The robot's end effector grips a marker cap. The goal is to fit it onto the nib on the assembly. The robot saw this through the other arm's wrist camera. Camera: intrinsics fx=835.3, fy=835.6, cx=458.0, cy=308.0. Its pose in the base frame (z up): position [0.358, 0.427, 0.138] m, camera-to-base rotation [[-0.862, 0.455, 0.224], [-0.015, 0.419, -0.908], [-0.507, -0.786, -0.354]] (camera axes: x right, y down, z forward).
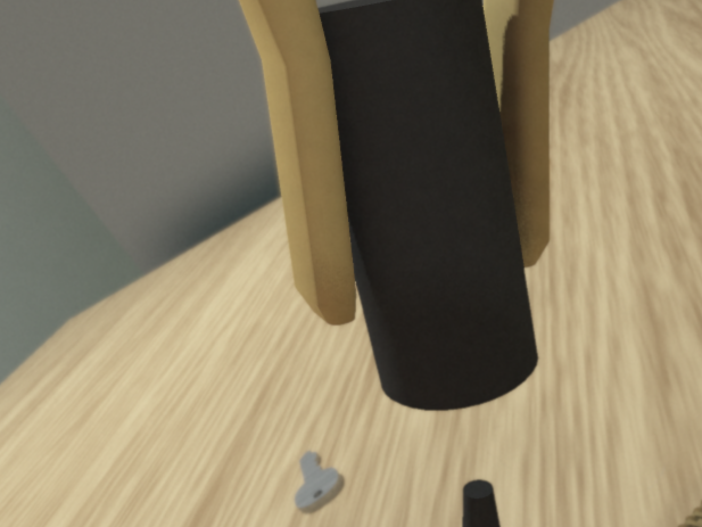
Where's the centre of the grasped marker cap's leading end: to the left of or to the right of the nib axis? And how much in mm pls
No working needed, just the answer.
Left, 0.7 mm
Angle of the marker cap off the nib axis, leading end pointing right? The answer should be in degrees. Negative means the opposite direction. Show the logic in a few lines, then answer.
Leading end at [459, 370]
20 mm back along its center line: [410, 127]
If it were straight, that would be at [438, 125]
The difference has a component of 27.6 px left
At about 13.94 px/mm, that's 27.6 / 13.94 = 2.0 mm
Its tail end leans asin(2.0 / 20) = 6° that way, so its leading end points right
=> 6
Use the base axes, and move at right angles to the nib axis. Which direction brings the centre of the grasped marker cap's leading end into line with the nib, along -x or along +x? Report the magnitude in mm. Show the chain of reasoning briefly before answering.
Move right ≈ 0.7 mm, along [-0.90, -0.05, -0.44]
Move to the far side ≈ -2.4 mm, along [0.05, -1.00, 0.02]
x: 0.7 × -0.9 + -2.4 × 0.05 = -0.8 mm
=> -x, 0.8 mm
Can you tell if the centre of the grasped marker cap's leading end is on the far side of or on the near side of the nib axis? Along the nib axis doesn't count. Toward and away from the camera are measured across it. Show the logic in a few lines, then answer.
Leading end at [459, 370], nib at [478, 488]
Gap along the axis ≈ 10.1 mm
Pushed straight on, it lands at [468, 472]
Its miss has a component of 16.8 px to the far side
Scale that way ≈ 7.1 px/mm
Offset = 16.8 / 7.1 = 2.4 mm
=> Far side
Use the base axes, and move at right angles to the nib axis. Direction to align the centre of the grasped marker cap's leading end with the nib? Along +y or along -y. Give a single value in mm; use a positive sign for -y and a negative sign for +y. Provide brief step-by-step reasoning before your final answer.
Move right ≈ 0.7 mm, along [-0.90, -0.05, -0.44]
Move to the far side ≈ -2.4 mm, along [0.05, -1.00, 0.02]
y: 0.7 × -0.05 + -2.4 × -1.0 = 2.4 mm
=> -2.4
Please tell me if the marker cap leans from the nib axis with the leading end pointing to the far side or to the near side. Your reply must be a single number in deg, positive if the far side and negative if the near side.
-1
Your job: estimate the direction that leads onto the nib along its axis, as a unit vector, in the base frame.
[0.44, 0.00, -0.90]
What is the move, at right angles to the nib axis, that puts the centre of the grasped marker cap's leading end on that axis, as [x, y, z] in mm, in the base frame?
[-0.7, 2.3, -0.3]
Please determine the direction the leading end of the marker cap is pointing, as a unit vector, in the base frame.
[0.35, 0.02, -0.94]
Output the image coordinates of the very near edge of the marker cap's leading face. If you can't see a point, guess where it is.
[462, 410]
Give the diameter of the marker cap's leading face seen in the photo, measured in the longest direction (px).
159 px
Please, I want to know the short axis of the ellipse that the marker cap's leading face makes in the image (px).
74 px
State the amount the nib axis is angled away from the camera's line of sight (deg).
53°
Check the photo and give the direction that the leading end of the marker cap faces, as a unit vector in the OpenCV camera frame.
[0.18, 0.90, 0.39]
